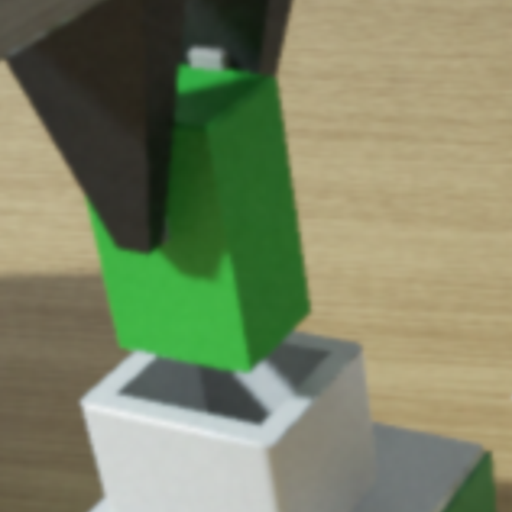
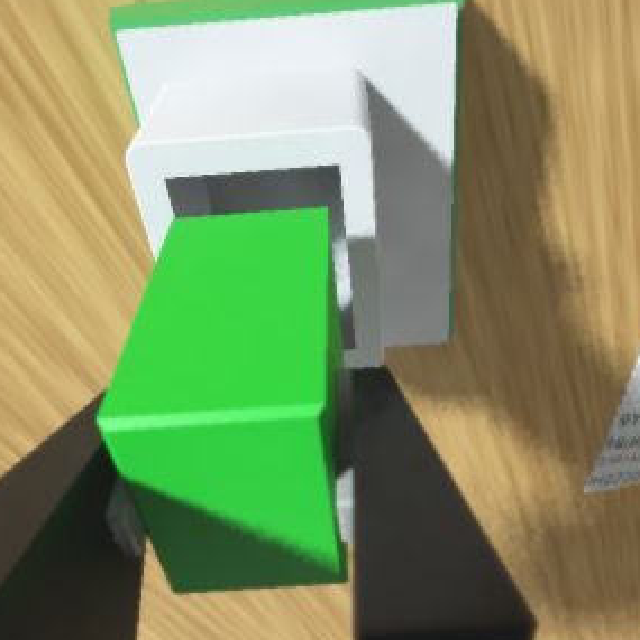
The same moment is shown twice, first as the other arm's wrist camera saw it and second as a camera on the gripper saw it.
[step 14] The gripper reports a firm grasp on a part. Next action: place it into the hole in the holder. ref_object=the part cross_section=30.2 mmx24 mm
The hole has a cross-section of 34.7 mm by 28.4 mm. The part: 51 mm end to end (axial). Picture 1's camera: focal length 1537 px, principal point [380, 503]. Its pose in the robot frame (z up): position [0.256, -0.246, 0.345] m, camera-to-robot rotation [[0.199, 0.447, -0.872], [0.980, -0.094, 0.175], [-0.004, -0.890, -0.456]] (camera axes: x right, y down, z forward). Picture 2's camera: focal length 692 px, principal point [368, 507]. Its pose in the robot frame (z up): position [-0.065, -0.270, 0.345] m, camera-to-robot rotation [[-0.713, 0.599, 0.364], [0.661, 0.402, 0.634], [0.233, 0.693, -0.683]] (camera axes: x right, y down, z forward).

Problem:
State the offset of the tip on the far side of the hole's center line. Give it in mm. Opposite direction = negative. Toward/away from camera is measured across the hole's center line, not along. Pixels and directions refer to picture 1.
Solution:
0.0
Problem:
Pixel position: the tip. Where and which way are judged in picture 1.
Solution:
[217, 333]
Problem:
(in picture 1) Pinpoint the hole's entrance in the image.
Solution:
[223, 372]
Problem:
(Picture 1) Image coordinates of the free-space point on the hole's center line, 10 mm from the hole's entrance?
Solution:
[215, 330]
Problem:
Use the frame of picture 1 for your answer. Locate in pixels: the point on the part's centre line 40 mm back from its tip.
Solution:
[181, 146]
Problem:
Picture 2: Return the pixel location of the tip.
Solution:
[267, 299]
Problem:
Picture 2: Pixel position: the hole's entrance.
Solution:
[269, 272]
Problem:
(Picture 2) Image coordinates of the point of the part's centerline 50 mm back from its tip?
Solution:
[238, 513]
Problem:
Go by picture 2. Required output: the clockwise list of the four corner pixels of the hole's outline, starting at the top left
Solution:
[163, 178], [339, 164], [356, 349], [212, 359]
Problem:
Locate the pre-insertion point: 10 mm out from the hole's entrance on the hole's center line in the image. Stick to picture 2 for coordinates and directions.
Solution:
[265, 300]
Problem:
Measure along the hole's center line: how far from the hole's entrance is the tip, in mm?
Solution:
9.3 mm
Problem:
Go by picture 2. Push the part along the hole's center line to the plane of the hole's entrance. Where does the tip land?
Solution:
[270, 273]
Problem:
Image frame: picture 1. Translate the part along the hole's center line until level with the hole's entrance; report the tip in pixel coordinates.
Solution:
[224, 372]
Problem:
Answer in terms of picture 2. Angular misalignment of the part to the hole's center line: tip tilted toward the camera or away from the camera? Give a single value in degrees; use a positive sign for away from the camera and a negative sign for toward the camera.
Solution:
0
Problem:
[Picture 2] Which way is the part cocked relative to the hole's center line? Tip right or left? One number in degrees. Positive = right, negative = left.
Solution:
0
